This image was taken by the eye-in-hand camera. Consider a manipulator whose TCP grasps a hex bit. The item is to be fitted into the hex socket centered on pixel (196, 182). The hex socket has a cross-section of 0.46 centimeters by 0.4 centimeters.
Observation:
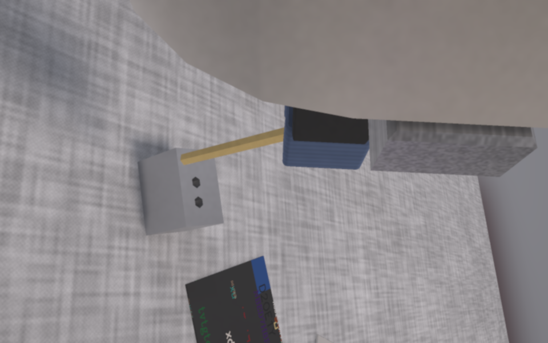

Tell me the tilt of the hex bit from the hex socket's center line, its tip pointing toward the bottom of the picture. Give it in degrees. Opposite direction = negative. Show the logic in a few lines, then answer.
Tip at [184, 159]
30 mm back along its center line: [254, 141]
If it were straight, that would be at [254, 135]
The difference has a component of 6.4 px toward the bottom of the picture
At about 3.49 px/mm, that's 6.4 / 3.49 = 1.8 mm
Its tail end leans asin(1.8 / 30) = 3° that way, so its tip points toward the top of the picture
Answer: -3
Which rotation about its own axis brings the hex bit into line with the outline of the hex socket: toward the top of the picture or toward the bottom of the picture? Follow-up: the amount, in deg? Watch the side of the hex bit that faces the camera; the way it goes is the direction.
Hard to tell from this view: somewhere between 7 deg up and 23 deg down. I'd look again from closer, or from another side.
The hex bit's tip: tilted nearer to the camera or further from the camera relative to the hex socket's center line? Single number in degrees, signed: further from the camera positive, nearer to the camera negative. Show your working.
If it were straight, the hex bit would be seen about 44° from end-on
It's seen about 43° from end-on
Its tail end leans 44 - 43 = 1° nearer to the camera, so its tip points further from the camera
Answer: 1
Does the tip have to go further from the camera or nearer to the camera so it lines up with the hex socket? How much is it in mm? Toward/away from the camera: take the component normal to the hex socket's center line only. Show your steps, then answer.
Tip at [184, 159], hex socket at [196, 182]
Gap along the axis ≈ 17.0 mm
Pushed straight in, it lands at [151, 170]
Its miss has a component of 38.6 px nearer to the camera
Scale that way ≈ 2.06 px/mm
Offset = 38.6 / 2.06 = 18.7 mm
Answer: further, 18.7 mm
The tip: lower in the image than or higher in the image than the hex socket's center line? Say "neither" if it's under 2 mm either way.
higher
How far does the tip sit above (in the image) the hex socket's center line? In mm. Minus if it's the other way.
9.0
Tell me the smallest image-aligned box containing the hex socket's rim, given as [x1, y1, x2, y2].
[192, 176, 200, 187]
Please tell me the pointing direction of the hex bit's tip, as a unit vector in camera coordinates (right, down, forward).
[-0.79, 0.15, 0.59]
